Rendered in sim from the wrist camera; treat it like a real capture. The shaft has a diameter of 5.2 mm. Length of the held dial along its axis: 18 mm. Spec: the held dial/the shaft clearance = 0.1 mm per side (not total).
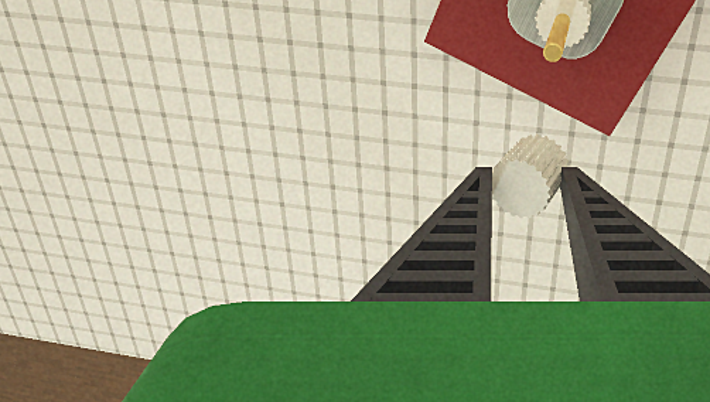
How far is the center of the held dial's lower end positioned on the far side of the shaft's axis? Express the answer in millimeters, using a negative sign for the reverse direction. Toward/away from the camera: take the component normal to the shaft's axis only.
31.5
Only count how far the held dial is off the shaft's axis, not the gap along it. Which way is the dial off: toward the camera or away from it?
Away from the camera, 31.5 mm.
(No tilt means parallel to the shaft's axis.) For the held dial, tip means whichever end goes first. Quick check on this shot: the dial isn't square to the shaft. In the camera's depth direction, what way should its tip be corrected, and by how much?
Away from the camera, 3.0°
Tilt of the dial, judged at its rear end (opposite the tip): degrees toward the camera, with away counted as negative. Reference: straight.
-3.0°
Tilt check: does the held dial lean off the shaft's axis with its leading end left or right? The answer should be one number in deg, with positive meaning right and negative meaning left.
12.3
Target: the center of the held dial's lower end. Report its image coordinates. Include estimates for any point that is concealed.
(539, 162)
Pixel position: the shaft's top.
(552, 52)
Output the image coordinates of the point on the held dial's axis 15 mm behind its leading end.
(521, 185)
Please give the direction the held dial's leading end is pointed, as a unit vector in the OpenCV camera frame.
[0.38, -0.43, 0.82]
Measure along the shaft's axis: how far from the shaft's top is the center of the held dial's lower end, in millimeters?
2.1 mm
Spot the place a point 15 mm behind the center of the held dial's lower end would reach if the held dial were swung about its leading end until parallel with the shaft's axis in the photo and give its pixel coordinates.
(533, 186)
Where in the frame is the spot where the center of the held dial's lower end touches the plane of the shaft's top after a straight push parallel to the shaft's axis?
(540, 159)
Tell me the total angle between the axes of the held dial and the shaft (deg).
12.7°
